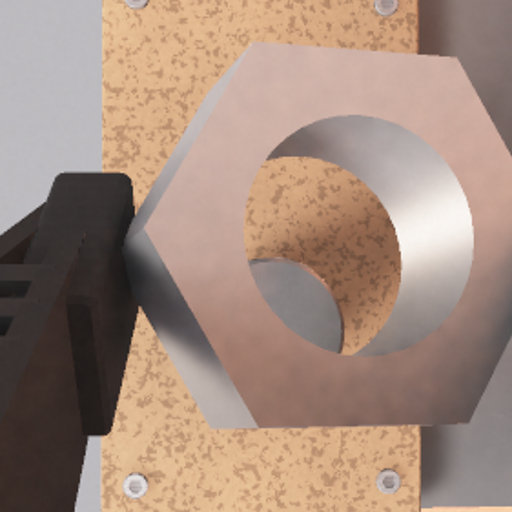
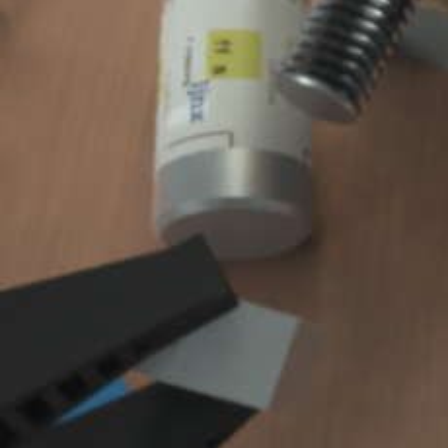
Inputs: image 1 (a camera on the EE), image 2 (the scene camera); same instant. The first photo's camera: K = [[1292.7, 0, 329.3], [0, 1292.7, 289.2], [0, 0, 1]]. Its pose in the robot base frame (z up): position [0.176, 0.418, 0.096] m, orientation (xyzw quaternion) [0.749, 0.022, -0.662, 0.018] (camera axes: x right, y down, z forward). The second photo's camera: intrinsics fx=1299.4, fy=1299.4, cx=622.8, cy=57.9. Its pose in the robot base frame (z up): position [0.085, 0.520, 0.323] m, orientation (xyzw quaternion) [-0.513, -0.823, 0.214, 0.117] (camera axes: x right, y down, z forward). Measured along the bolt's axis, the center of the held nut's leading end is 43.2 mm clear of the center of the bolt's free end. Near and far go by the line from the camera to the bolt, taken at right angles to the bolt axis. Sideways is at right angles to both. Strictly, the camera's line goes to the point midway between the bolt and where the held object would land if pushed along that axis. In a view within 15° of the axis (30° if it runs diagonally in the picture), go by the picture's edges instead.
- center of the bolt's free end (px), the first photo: (271, 331)
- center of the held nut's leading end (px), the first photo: (302, 261)
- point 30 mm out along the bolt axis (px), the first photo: (294, 330)
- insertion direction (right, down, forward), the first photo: [-0.12, 0.04, 0.99]
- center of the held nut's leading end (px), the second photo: (238, 300)
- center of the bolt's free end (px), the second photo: (313, 101)
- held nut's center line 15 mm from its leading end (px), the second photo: (210, 377)
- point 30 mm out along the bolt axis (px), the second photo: (242, 229)
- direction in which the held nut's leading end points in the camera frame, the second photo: [0.28, -0.92, 0.26]
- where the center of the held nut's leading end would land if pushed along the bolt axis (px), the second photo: (341, 110)
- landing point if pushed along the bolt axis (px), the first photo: (268, 280)
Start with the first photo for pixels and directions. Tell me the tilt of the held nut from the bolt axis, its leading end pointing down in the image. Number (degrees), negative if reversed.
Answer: 4
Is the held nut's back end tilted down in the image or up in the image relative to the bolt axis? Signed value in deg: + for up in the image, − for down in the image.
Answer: 4
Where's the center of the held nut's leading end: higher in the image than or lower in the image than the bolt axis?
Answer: higher
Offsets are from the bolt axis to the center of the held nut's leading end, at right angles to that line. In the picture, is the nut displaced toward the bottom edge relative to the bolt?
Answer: No
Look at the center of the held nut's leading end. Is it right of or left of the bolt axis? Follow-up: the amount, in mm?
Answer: left, 0.5 mm
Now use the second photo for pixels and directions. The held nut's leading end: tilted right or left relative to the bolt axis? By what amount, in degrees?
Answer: left, 9°
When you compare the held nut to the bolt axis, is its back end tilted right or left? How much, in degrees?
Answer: right, 9°
